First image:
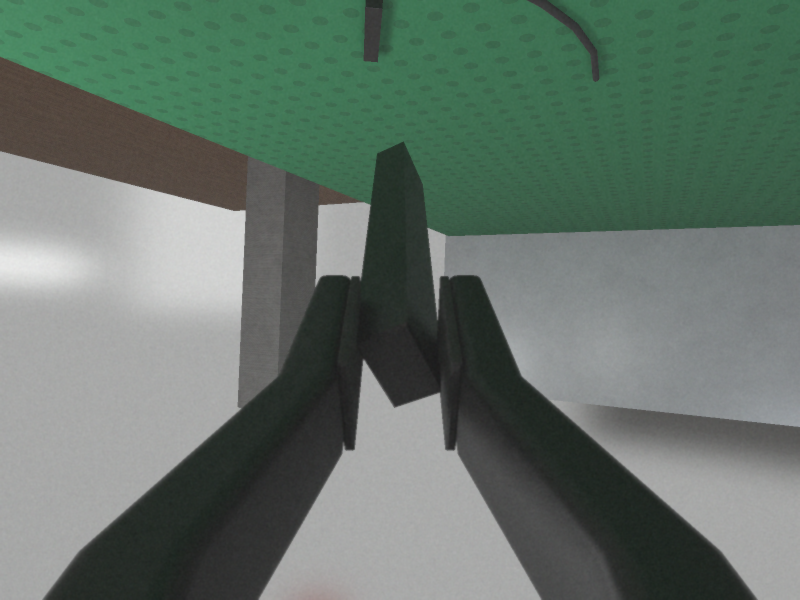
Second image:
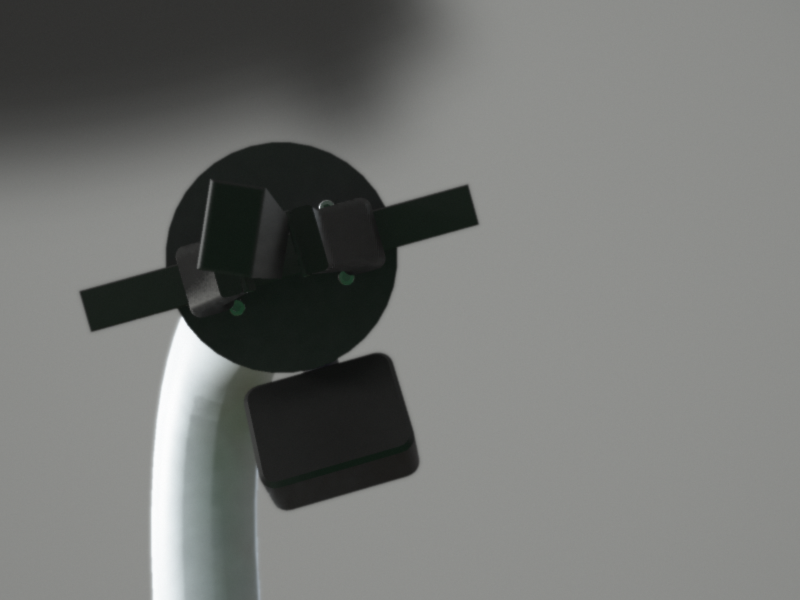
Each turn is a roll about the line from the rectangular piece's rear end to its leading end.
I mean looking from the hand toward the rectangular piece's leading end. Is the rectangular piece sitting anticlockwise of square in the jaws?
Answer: Yes

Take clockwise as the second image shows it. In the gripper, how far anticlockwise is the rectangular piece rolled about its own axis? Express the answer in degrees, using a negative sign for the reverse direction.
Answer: -24.4

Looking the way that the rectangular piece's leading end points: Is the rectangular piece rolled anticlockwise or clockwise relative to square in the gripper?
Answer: Anticlockwise
